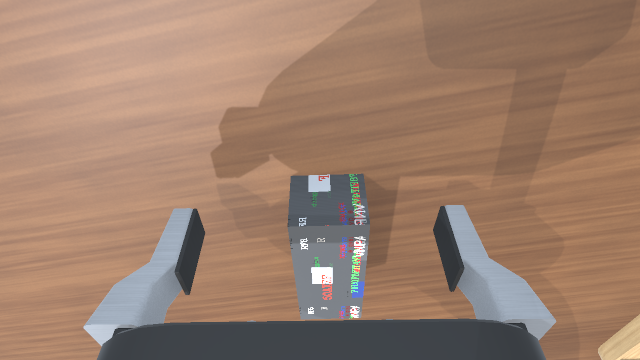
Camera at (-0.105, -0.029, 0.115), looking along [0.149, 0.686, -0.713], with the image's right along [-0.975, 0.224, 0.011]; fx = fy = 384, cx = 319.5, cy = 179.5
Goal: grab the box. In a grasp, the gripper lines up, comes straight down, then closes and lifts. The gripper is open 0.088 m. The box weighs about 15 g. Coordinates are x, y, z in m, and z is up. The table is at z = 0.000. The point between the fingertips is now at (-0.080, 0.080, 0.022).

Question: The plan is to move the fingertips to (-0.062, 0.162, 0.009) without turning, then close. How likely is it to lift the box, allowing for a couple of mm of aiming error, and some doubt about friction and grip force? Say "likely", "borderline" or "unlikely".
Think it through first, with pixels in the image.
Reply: Open fingertips: (241, 299) and (400, 297)
Their height above the table: 0.009 m
Way in: clear.
Between the pads: nothing. They close 0.005 m to the side of it.
Answer: unlikely

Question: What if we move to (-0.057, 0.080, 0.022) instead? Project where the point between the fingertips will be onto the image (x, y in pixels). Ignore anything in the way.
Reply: (260, 228)
